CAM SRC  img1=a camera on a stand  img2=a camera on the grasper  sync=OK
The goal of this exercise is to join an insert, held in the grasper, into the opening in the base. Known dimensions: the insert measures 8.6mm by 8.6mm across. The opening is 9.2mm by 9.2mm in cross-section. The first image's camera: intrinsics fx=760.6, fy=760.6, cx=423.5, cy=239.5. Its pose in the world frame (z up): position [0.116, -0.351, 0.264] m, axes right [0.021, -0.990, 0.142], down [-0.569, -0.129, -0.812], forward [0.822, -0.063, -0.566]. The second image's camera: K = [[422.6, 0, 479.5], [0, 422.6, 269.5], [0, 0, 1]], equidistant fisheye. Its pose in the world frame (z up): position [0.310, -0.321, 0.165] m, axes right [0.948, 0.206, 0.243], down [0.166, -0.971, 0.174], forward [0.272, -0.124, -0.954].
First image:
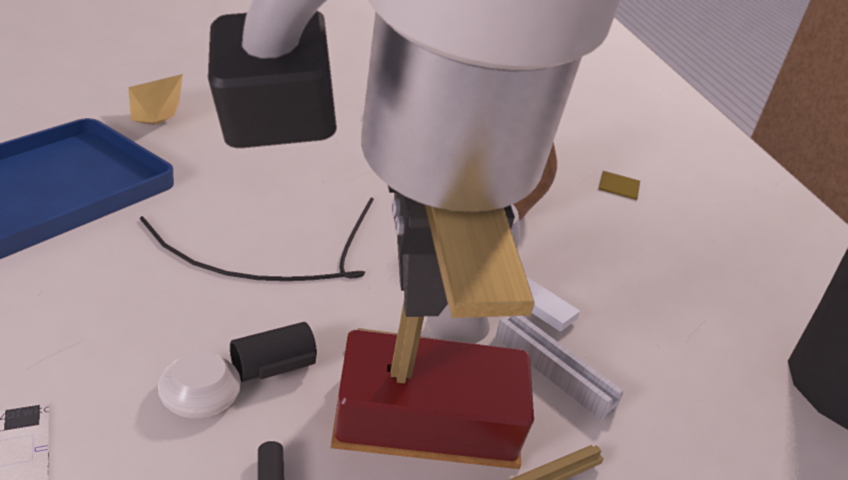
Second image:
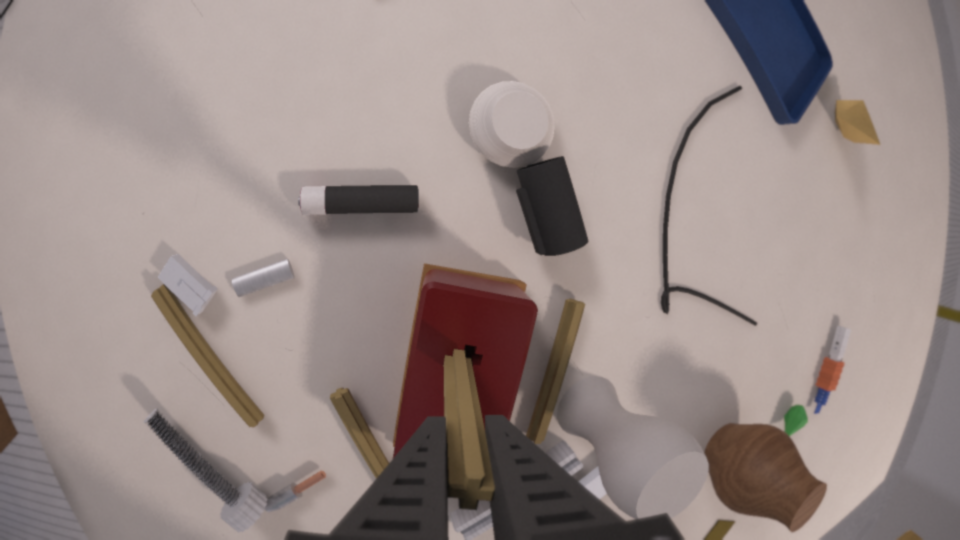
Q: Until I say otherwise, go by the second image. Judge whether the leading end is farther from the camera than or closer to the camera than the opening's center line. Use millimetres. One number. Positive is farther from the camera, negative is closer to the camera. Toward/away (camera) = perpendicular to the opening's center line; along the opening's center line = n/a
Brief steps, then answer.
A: The second image: leading end at (457,361), opening at (468,358)
The first image: leading end at (400,375), opening at (397,369)
Let g be the gap along the axis, d the offset away from the second image's camera, and s the offset to the right in the second image
s ≈ -3.8 mm
In the second image it looks 0.4 mm out along the axis: 0.35 g + 0.94 d + 0.04 s = 0.4
In the first image it looks -2.2 mm out along the axis: 0.59 g + 0.32 d + 0.74 s = -2.2
Solving: g = 0.9 mm, d = 0.3 mm
Answer: 0.3

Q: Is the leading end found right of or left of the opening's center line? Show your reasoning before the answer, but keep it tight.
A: Leading end at (457,361), opening at (468,358)
Gap along the axis ≈ 0.9 mm
Pushed straight in, it lands at (457,360)
Its miss has a component of 11.4 px left
Scale that way ≈ 2.99 px/mm
Offset = 11.4 / 2.99 = 3.8 mm
Answer: Left

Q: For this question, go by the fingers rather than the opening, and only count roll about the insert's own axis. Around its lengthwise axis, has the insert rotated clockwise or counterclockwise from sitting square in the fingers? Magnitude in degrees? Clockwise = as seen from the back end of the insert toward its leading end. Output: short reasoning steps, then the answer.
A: Across its leading end, its midline runs from (446,359) to (468,362)
Square in the fingers, that would run from (446,361) to (468,361)
So it's rolled about 9° clockwise
Answer: 9° clockwise

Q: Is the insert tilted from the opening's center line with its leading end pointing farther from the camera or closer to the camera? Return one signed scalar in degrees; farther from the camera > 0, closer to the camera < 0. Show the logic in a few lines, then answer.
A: Leading end at (457,361)
50 mm back along its center line: (465,439)
If it were straight, that would be at (465,439)
The difference has a component of 0.0 px farther from the camera
At about 3.75 px/mm, that's 0.0 / 3.75 = 0.0 mm
Its back end leans asin(0.0 / 50) = 0° that way
Answer: 0
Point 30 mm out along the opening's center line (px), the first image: (406,324)
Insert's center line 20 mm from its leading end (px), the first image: (406,345)
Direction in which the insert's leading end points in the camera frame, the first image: [-0.14, 0.71, 0.69]
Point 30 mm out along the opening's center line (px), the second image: (475,396)
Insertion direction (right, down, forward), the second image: [-0.09, -0.14, 0.99]
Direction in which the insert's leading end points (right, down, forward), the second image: [-0.09, -0.14, 0.99]
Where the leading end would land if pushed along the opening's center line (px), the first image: (400,376)
